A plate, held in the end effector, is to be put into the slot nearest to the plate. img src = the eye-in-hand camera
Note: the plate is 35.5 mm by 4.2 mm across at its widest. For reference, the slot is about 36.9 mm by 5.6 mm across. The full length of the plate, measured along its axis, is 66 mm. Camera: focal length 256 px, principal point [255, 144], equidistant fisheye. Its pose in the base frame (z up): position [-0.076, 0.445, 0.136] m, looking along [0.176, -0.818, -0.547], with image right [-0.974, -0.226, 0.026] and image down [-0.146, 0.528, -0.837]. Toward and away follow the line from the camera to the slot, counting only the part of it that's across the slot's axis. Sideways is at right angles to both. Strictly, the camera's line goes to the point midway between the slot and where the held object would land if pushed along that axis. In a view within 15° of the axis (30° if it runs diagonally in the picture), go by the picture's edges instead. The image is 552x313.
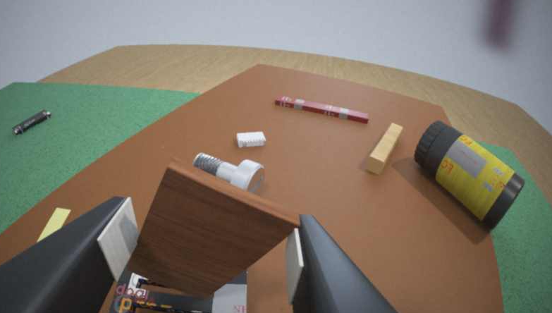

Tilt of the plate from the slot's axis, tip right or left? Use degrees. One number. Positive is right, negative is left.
-21

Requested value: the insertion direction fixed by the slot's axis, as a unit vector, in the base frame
[0.00, 0.00, -1.00]

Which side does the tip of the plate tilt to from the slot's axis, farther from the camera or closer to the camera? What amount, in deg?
20 degrees farther

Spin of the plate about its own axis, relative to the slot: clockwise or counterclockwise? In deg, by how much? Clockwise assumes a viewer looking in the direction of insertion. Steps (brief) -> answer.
Across its tip, its midline runs from [127, 266] to [205, 295]
Matched to the slot, that would run from [127, 267] to [205, 293]
So it's rolled about 3° clockwise
Final answer: 3 degrees clockwise

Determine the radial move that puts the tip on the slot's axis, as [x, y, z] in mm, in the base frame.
[-0.6, -1.3, 0.0]
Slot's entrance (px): [173, 288]
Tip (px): [166, 282]
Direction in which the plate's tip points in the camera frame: [-0.50, 0.70, 0.50]
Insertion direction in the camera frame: [-0.03, 0.84, 0.55]
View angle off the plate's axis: 23 degrees
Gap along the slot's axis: 8.7 mm
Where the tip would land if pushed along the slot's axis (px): [171, 290]
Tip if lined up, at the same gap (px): [169, 280]
